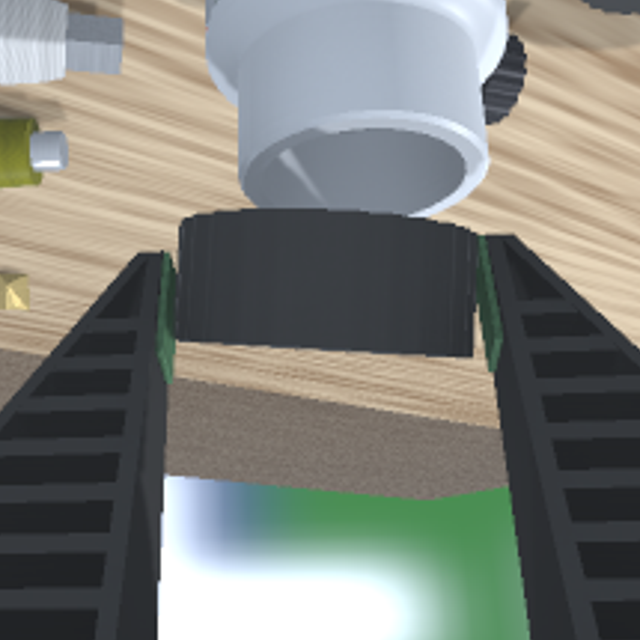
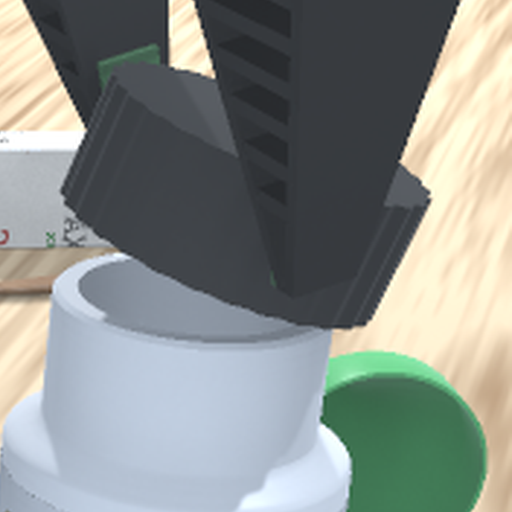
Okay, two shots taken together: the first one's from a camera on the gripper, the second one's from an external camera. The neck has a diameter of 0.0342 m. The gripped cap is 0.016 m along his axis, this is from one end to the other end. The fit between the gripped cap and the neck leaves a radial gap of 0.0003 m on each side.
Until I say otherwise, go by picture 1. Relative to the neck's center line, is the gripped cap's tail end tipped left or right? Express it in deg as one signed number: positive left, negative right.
6
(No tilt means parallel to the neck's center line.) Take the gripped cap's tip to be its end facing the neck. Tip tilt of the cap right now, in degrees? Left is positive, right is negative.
-6°
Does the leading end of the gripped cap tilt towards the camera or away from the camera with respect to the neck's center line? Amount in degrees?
Towards, 16°
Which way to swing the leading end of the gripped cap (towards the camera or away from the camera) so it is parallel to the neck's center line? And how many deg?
Away, 16°
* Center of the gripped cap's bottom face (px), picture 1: (326, 231)
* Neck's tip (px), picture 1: (362, 180)
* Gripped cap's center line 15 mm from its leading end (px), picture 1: (321, 343)
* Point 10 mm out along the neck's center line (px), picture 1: (366, 247)
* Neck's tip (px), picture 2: (192, 294)
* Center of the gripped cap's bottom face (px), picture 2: (214, 250)
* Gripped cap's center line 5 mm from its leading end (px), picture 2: (232, 213)
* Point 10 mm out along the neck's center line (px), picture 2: (201, 218)
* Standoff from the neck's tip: 8 mm
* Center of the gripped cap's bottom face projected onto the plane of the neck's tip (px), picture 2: (207, 309)
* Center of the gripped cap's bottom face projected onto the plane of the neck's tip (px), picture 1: (324, 180)
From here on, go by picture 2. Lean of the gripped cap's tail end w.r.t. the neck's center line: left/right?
Right
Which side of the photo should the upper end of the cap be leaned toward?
The left.
